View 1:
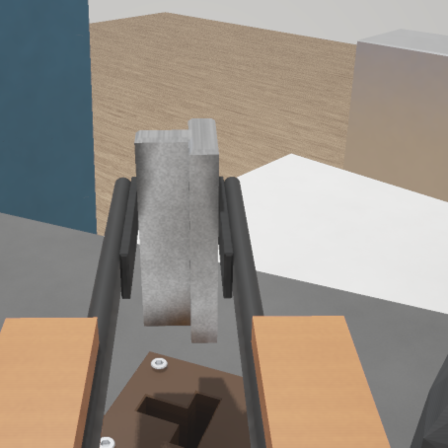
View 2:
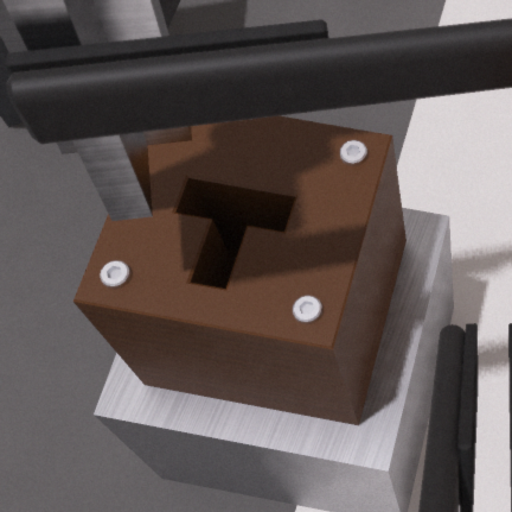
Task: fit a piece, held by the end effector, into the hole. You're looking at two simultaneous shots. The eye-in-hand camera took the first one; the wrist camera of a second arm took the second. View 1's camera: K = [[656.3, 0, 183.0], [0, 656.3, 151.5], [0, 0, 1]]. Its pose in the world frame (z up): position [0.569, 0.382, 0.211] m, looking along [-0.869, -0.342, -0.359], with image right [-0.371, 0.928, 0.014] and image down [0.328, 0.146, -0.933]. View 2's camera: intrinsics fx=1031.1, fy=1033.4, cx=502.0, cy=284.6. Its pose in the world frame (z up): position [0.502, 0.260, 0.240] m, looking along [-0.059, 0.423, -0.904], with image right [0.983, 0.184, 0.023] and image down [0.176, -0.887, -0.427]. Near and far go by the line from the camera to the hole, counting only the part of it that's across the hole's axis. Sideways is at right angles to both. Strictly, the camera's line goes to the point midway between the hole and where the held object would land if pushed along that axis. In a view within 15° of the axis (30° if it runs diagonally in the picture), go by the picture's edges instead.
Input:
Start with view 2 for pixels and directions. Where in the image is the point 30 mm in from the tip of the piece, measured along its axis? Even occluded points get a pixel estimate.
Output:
(76, 37)
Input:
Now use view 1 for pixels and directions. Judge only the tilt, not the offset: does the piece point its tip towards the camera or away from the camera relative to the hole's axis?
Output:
away
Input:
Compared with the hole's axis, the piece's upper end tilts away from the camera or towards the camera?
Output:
towards
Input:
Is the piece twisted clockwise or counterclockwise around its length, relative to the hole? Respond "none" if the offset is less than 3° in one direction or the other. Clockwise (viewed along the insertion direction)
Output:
counterclockwise
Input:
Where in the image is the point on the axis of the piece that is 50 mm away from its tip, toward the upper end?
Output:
(176, 146)
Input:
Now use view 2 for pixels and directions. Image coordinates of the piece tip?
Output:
(130, 166)
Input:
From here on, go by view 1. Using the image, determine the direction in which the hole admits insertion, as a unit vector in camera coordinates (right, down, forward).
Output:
[-0.01, 0.93, 0.36]
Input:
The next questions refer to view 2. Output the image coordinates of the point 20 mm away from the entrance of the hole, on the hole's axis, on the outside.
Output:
(194, 170)
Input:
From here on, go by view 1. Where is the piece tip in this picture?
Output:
(180, 321)
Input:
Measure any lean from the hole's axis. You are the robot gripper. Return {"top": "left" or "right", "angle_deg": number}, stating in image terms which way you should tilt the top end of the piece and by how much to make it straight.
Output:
{"top": "right", "angle_deg": 2}
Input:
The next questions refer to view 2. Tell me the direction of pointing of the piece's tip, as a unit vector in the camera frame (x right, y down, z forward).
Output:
[-0.11, 0.41, 0.90]
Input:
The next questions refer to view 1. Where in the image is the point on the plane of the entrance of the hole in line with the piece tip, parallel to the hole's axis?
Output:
(179, 388)
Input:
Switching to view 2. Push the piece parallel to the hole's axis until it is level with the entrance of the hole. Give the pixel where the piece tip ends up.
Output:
(170, 236)
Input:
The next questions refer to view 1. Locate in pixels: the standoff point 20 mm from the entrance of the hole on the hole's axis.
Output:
(175, 348)
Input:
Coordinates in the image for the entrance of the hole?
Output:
(174, 412)
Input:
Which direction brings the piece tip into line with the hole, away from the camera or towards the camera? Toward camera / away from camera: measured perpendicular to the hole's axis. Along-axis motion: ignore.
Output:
towards
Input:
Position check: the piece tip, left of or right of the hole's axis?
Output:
right
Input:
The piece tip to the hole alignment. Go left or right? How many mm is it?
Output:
left, 1 mm
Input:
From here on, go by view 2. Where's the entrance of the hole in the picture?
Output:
(224, 234)
